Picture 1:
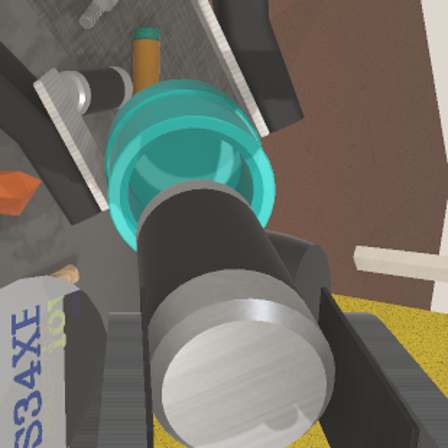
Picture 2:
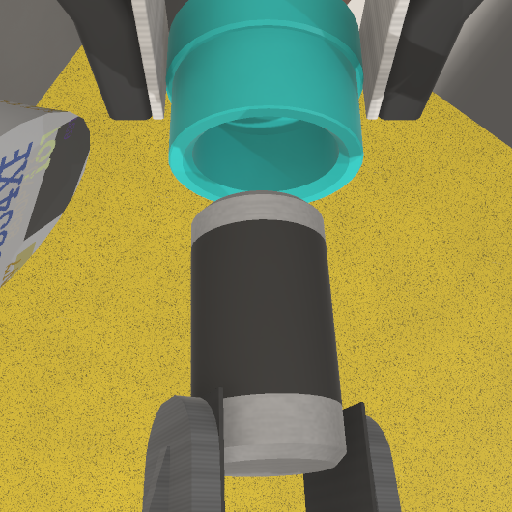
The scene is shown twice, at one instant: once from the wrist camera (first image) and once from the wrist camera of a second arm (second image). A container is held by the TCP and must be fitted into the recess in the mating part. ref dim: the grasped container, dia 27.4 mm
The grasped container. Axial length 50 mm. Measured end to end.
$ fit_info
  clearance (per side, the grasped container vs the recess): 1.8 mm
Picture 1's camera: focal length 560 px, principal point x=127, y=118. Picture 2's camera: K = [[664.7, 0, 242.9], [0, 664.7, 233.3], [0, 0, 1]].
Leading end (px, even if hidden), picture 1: x=195, y=232
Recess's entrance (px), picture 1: x=191, y=196
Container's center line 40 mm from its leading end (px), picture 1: x=230, y=348
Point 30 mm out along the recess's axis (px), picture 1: x=208, y=263
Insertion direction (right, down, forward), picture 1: [0.00, -0.29, 0.96]
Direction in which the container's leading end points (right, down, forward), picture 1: [-0.02, -0.26, 0.97]
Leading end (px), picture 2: x=256, y=218
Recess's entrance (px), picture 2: x=265, y=164
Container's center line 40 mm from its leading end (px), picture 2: x=266, y=413
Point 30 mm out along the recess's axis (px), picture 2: x=267, y=299
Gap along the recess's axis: 10.9 mm
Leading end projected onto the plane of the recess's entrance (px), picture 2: x=256, y=173
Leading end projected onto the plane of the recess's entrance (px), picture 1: x=190, y=211
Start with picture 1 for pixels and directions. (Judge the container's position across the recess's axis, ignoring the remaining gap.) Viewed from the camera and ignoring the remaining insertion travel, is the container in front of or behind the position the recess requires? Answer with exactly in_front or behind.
behind
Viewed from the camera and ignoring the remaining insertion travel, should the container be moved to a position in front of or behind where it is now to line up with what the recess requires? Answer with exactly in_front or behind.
in_front
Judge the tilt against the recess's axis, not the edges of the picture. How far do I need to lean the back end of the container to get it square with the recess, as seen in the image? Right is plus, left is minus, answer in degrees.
-2°
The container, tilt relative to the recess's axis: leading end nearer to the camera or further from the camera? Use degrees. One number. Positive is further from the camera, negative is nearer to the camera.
+2
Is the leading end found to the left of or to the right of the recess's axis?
Left
